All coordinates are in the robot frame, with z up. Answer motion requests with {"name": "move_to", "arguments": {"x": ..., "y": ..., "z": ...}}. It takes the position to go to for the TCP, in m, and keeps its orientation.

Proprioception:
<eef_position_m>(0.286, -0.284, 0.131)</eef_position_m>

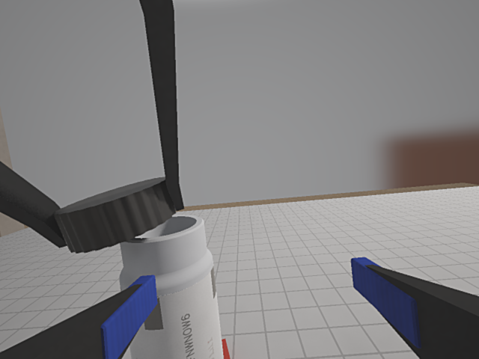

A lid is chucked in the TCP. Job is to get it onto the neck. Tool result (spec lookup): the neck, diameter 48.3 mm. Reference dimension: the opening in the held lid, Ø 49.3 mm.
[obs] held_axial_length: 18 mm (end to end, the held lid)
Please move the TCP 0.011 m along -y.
{"name": "move_to", "arguments": {"x": 0.286, "y": -0.295, "z": 0.131}}
